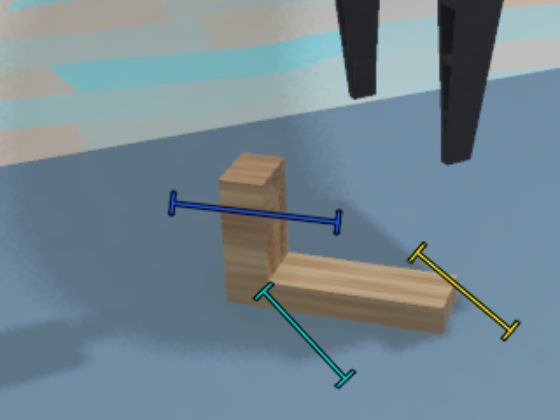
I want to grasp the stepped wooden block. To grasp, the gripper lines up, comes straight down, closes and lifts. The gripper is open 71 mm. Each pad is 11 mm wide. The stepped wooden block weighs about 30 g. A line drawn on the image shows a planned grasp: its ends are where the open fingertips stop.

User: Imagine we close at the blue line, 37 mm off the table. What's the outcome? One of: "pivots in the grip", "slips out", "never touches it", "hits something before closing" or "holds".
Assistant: holds
